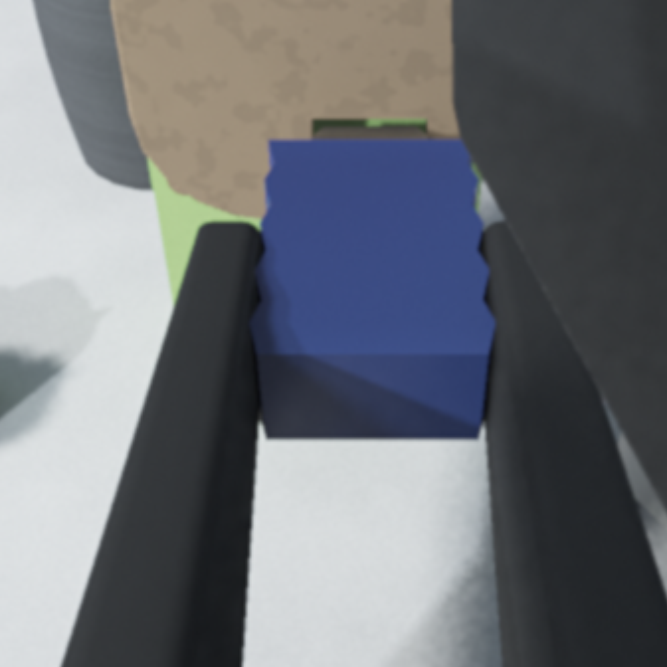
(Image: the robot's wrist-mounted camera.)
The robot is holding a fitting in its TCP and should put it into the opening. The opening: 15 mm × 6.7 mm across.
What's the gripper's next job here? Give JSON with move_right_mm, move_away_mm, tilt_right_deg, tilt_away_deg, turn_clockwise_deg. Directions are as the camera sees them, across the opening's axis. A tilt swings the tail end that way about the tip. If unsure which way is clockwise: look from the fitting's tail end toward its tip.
{"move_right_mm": -0.1, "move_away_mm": -0.2, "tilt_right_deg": 0, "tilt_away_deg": 0, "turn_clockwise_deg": 0}

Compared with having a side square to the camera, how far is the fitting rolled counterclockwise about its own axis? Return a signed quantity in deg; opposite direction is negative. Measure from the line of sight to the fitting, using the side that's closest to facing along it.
-0.6

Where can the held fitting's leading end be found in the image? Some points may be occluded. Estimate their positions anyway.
[370, 142]

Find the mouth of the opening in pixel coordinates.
[369, 140]

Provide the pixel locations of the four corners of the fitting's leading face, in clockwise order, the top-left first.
[324, 126], [415, 126], [414, 157], [325, 157]

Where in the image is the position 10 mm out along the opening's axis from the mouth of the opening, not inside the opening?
[369, 187]

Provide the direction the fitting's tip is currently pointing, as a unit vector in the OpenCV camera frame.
[0.00, -0.70, 0.71]

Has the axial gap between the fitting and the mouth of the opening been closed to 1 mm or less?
Yes

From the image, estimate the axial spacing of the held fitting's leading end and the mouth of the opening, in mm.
0.2 mm

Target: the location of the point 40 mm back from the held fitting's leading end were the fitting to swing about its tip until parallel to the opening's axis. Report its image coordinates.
[371, 367]

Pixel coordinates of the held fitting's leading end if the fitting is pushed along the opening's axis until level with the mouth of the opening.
[370, 141]

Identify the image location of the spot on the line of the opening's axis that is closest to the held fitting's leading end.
[369, 140]
